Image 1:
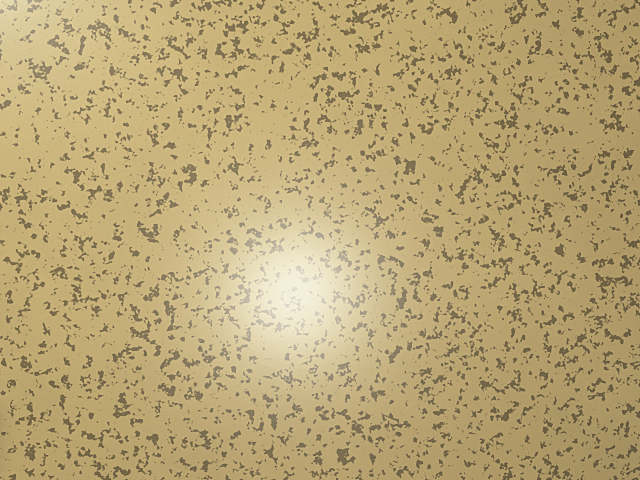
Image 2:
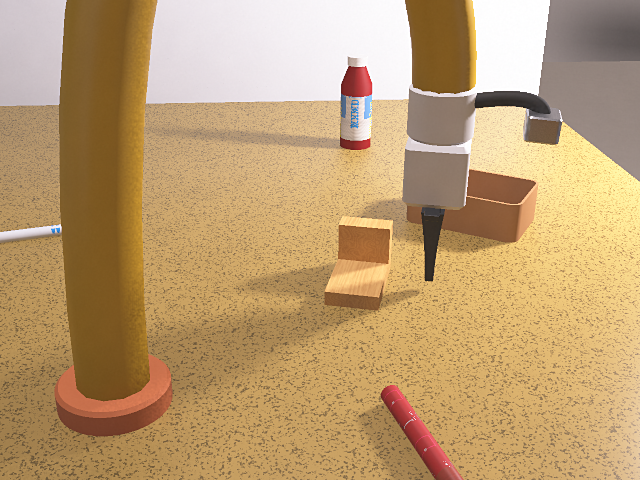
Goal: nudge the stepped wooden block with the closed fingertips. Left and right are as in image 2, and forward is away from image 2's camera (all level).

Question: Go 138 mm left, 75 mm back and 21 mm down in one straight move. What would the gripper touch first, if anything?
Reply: The stepped wooden block
